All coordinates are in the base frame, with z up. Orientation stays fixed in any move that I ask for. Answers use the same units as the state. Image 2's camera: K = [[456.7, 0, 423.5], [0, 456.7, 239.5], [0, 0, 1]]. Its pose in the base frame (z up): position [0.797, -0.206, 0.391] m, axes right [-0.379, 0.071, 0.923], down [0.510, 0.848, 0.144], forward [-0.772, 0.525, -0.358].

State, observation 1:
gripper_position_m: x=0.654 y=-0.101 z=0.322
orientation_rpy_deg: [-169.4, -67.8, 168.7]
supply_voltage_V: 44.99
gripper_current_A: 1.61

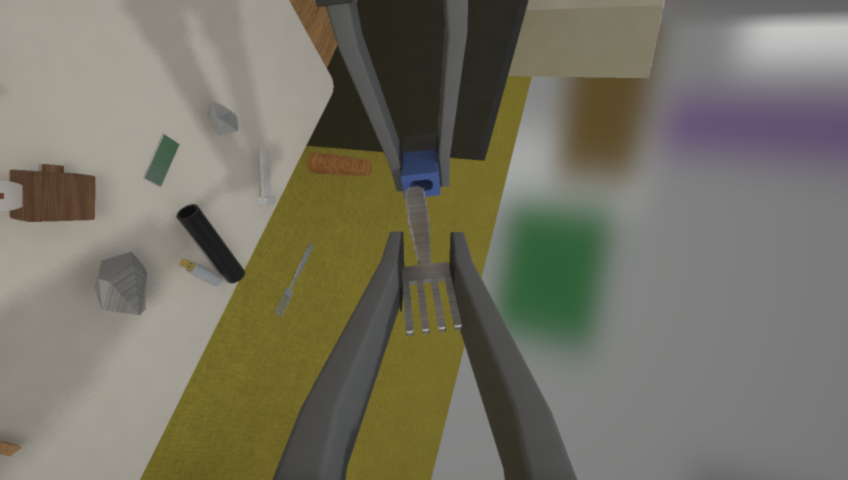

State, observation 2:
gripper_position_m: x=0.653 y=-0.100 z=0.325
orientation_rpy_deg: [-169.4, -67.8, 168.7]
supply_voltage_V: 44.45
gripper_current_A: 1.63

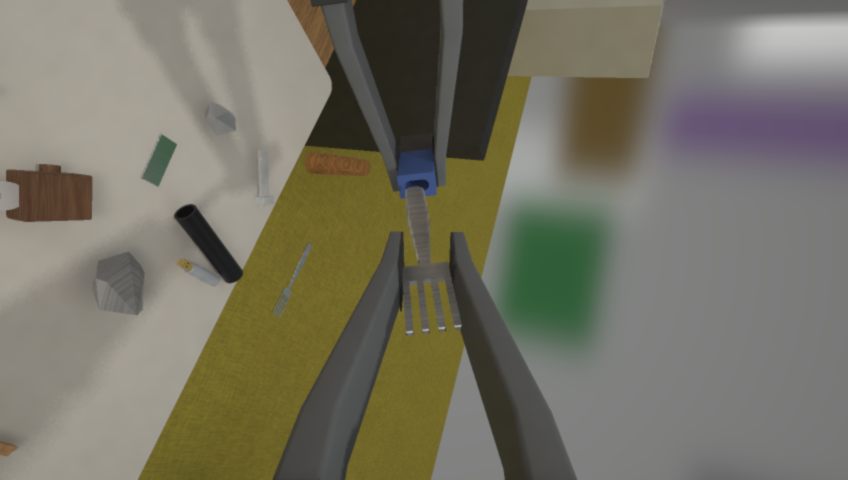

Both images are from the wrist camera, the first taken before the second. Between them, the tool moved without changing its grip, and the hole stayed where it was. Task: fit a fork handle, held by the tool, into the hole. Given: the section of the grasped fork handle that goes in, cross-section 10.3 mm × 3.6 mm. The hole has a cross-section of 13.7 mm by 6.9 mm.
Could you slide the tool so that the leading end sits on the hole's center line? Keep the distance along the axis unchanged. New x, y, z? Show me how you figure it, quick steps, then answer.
Now at x=0.653 y=-0.100 z=0.325
Move by x=0.000 y=0.004 z=0.001
x: 0.653 + 0.000 = 0.653
y: -0.100 + 0.004 = -0.096
z: 0.325 + 0.001 = 0.326
Final answer: x=0.653 y=-0.096 z=0.326

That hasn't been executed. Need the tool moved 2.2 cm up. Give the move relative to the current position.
x=0.000 y=0.000 z=0.022

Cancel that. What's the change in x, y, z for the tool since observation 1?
x=-0.001 y=0.001 z=0.003
